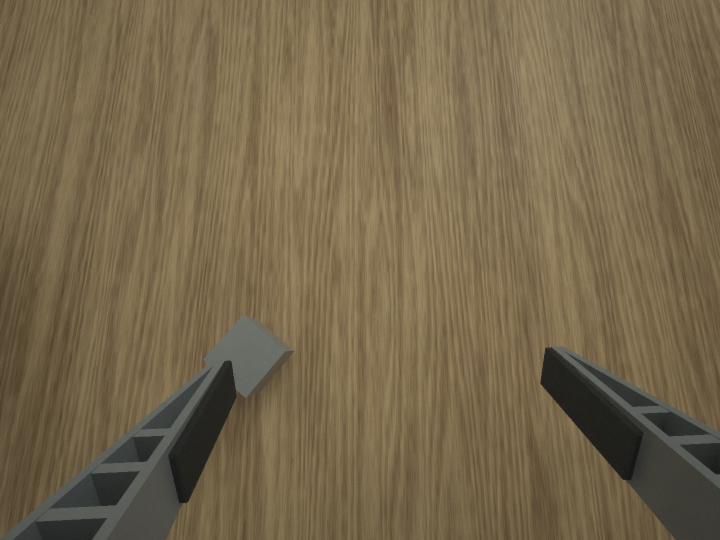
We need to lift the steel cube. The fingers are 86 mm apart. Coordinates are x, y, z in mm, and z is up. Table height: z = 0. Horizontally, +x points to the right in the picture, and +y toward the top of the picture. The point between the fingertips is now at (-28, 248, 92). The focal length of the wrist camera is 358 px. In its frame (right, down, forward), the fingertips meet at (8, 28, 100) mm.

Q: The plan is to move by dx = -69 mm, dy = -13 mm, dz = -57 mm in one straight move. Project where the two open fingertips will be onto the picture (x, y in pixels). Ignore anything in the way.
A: (111, 399) and (316, 390)

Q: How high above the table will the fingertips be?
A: 35 mm

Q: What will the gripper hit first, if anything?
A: Nothing

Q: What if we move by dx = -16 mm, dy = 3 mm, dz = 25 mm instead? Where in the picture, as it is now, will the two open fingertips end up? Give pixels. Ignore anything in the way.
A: (120, 370) and (525, 353)

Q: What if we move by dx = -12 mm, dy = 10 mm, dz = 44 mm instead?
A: (78, 333) and (598, 312)
